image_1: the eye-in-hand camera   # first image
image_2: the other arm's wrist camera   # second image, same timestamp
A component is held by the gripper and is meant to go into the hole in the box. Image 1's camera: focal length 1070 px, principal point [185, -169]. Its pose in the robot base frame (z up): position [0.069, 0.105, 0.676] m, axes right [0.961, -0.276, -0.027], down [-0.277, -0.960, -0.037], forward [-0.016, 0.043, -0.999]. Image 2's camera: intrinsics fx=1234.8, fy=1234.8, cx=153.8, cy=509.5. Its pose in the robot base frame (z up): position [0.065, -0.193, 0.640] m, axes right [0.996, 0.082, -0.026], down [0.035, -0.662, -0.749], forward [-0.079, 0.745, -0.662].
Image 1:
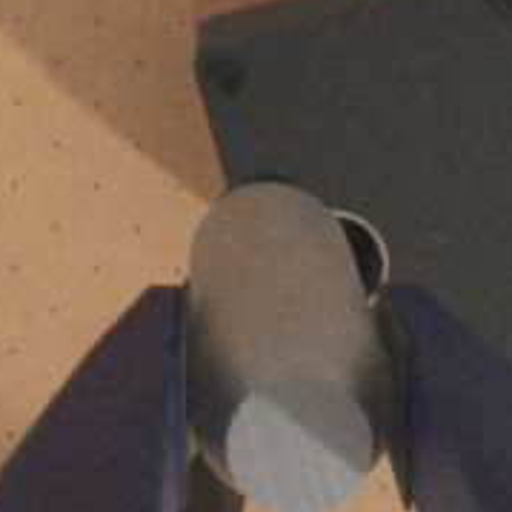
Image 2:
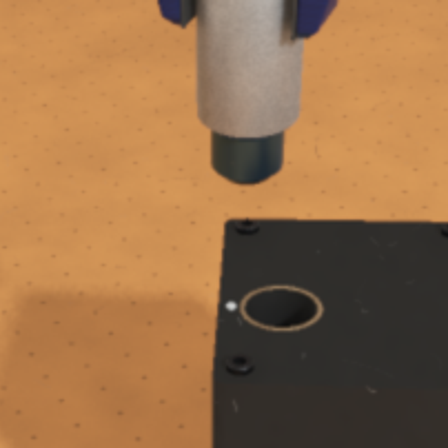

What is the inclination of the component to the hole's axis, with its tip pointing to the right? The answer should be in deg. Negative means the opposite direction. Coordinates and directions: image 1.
0
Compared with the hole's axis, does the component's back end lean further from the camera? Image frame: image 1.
yes
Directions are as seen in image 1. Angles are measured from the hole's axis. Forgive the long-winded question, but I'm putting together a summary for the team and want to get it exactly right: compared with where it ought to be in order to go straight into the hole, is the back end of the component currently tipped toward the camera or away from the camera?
Away
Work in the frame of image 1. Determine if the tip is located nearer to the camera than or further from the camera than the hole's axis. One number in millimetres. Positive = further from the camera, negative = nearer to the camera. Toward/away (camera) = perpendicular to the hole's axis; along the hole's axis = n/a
-17.1
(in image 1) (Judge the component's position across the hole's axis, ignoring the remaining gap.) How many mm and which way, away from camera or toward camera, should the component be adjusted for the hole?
17.1 mm away from the camera.
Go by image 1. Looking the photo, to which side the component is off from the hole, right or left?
Left
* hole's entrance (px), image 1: [334, 264]
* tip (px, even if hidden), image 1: [262, 219]
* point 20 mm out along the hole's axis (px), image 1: [350, 315]
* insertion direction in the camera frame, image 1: [0.03, 0.04, 1.00]
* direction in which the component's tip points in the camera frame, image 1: [0.01, -0.04, 1.00]
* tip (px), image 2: [246, 171]
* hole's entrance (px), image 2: [281, 307]
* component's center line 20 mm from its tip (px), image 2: [248, 84]
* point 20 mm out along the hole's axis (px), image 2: [285, 224]
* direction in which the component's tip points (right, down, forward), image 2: [0.03, 0.69, 0.72]
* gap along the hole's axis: 22.8 mm
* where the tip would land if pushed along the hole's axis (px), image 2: [244, 265]
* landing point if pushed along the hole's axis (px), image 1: [256, 174]
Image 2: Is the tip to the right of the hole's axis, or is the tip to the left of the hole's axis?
left
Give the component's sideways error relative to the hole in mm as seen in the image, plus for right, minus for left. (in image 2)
-8.4 mm
